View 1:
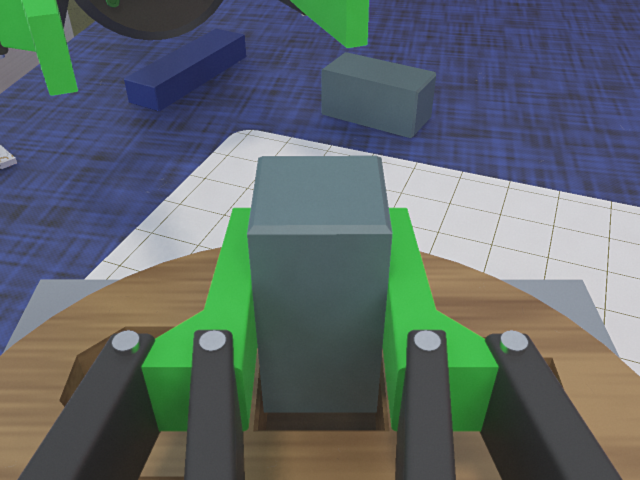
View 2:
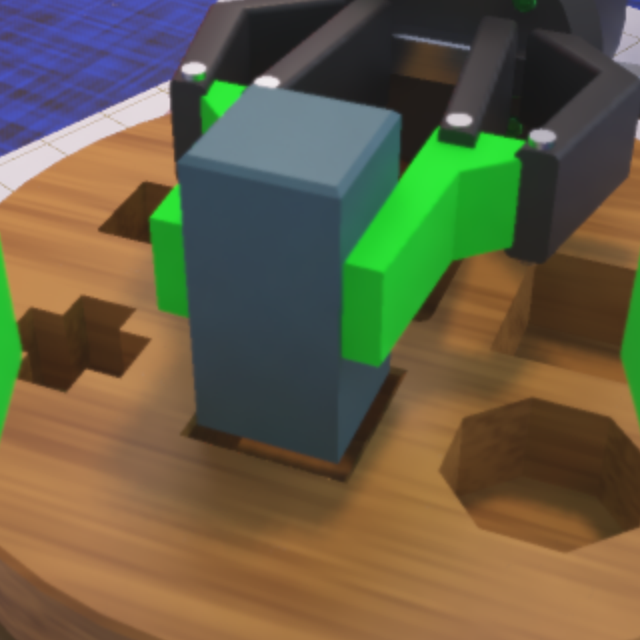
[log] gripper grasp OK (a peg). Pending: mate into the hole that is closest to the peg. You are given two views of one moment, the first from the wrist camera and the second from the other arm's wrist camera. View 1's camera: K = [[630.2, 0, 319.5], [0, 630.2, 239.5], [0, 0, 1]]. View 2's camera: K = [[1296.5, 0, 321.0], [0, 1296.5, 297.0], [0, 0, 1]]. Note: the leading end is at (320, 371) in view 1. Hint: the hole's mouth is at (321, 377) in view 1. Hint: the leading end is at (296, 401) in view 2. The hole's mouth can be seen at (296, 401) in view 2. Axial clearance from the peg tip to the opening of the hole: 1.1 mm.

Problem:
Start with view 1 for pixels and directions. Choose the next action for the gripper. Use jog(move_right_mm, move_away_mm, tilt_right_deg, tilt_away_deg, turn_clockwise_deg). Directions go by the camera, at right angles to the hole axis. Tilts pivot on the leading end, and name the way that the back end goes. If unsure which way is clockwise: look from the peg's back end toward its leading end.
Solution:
jog(0.3, -1.0, 0, 0, 0)
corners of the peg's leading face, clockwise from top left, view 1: (275, 335), (365, 335), (371, 411), (269, 411)
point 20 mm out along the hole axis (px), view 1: (321, 322)
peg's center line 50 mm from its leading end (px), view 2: (292, 169)
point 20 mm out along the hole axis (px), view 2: (295, 316)
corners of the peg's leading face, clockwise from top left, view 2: (262, 345), (381, 377), (333, 462), (206, 426)
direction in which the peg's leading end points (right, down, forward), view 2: [0.00, 0.80, 0.61]
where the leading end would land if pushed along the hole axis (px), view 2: (296, 405)
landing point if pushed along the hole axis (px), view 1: (320, 374)
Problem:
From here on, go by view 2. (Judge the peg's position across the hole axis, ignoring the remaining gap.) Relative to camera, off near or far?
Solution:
Near
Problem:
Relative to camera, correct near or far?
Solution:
Far
